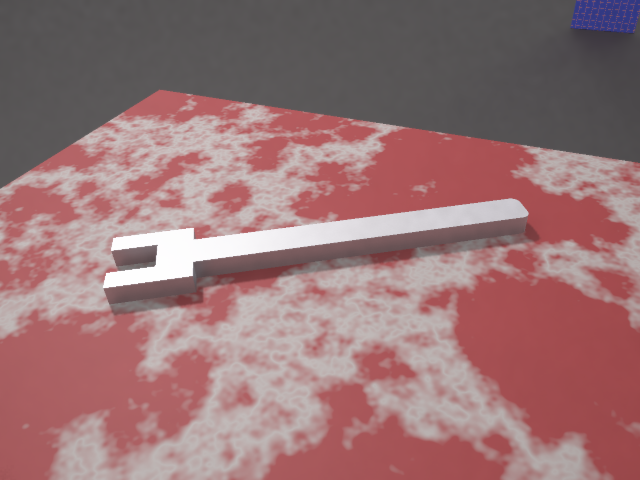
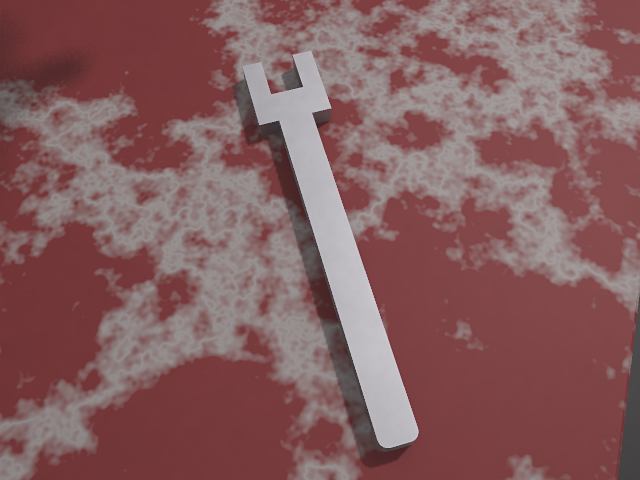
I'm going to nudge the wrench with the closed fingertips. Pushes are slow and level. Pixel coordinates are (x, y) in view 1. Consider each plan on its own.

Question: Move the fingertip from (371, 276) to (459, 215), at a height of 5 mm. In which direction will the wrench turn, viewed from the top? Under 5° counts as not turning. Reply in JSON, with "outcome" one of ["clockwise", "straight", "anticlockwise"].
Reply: {"outcome": "anticlockwise"}

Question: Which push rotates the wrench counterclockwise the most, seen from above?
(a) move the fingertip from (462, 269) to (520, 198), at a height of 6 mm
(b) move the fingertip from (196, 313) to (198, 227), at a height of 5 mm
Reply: (a)

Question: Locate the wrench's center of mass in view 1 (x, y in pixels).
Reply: (305, 243)

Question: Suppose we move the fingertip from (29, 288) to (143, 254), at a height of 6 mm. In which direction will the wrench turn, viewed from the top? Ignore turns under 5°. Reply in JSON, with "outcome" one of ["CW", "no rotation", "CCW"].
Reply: {"outcome": "no rotation"}

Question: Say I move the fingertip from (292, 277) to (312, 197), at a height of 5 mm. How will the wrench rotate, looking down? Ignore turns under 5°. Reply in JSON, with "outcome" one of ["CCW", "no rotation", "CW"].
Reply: {"outcome": "CW"}

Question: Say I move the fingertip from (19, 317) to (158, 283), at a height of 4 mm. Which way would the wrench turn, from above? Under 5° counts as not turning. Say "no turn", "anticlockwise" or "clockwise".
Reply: no turn

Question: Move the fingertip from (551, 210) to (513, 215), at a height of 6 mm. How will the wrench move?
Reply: It slides along with almost no turn.
